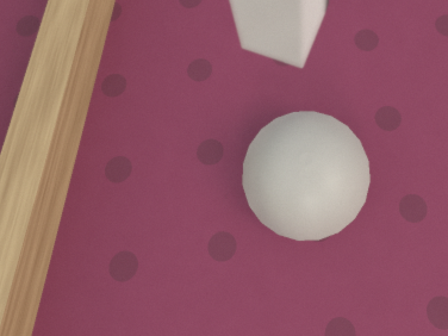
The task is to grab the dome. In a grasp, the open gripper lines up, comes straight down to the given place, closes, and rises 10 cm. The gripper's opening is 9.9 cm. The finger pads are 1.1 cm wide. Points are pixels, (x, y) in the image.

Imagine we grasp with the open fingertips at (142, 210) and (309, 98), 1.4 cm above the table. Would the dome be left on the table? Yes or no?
Yes
